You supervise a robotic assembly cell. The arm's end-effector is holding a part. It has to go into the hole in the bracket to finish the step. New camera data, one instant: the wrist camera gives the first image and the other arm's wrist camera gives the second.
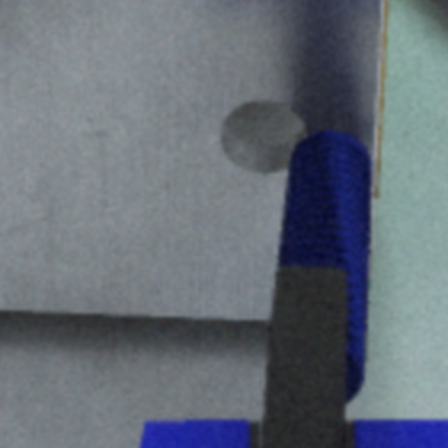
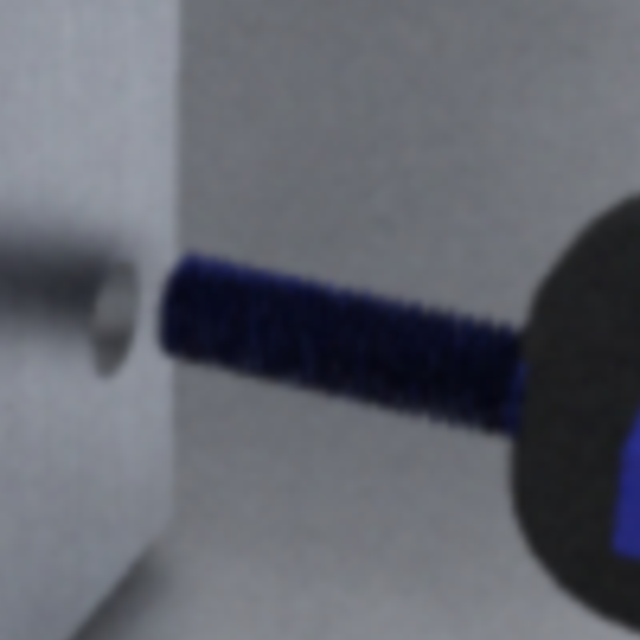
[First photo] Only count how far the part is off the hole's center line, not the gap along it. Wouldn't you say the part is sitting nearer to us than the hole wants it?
No
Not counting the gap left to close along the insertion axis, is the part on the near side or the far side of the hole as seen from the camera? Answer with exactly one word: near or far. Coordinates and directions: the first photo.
far
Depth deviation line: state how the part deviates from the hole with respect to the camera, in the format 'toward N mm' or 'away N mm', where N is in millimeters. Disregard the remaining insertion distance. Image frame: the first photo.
away 1.6 mm
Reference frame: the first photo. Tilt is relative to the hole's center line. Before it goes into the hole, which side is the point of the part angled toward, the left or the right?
It's angled toward the right.
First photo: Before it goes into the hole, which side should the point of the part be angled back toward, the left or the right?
It should be angled back toward the left.
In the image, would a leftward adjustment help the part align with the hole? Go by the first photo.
Yes
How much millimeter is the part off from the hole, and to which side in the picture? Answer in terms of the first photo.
8.0 mm to the right
